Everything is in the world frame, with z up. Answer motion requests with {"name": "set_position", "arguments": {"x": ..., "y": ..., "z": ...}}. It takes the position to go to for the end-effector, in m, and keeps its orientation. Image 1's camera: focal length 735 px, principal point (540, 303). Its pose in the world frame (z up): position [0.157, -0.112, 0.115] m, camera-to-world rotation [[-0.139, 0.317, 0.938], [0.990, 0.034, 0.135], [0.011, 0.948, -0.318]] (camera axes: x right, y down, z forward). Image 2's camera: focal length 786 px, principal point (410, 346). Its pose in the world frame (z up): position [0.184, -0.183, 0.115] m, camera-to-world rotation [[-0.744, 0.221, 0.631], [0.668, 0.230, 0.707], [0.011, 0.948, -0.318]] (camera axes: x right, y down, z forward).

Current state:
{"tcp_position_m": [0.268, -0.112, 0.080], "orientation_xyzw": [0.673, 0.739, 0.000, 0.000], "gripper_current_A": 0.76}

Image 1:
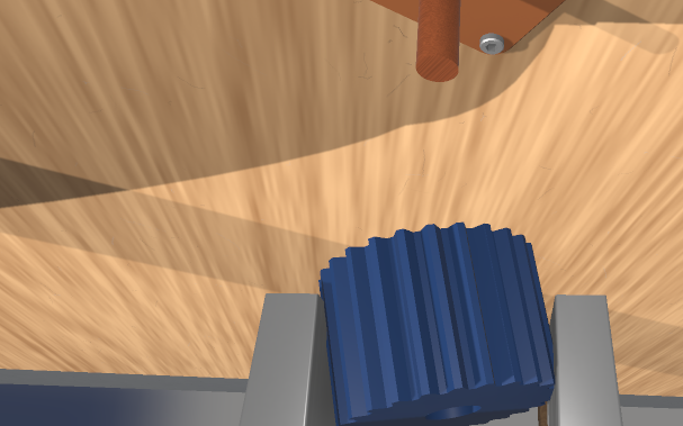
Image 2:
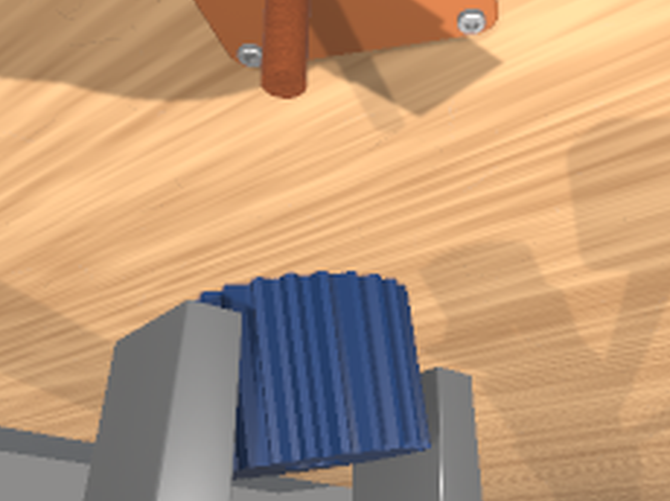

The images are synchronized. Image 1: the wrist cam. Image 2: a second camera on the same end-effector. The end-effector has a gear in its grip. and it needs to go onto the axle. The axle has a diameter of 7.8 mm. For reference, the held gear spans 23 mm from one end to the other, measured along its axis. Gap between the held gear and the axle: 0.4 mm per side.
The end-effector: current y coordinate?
-0.112 m
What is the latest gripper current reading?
0.76 A
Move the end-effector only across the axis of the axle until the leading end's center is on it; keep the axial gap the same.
{"name": "set_position", "arguments": {"x": 0.273, "y": -0.112, "z": 0.080}}
